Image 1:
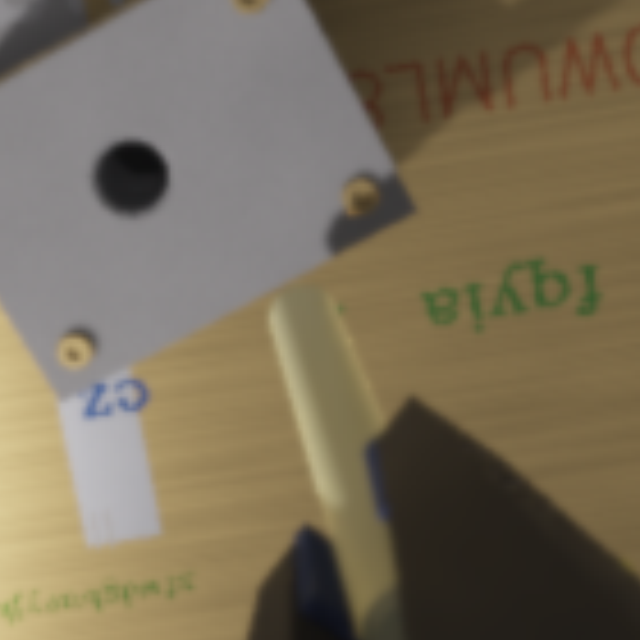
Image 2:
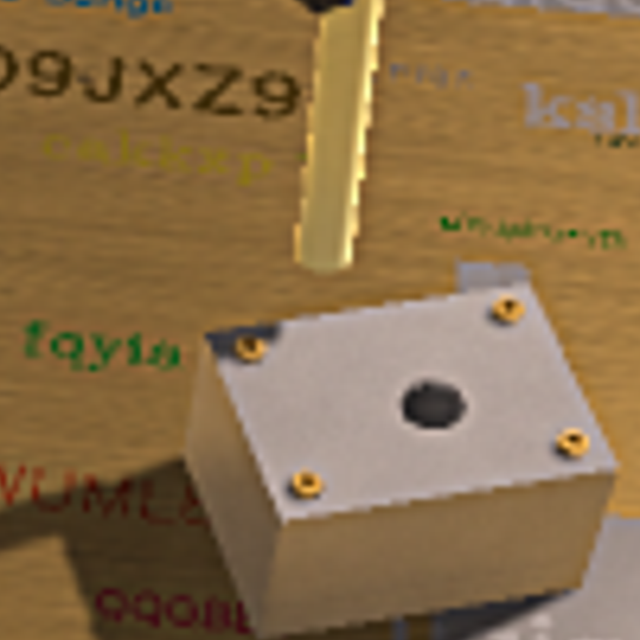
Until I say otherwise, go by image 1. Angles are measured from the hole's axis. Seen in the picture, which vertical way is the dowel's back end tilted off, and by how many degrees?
Down, 3°
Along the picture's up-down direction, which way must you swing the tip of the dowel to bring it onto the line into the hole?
Downward
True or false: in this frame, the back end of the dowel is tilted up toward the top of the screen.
False
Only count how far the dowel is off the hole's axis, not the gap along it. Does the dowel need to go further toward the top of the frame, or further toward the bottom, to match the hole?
Further toward the top
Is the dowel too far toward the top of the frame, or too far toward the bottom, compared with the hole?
Too far toward the bottom
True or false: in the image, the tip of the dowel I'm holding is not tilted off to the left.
False
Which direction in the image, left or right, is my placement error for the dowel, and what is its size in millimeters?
Right, 21.2 mm
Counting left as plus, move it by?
21.2 mm
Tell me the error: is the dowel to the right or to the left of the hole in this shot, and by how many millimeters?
To the right, 21.2 millimeters
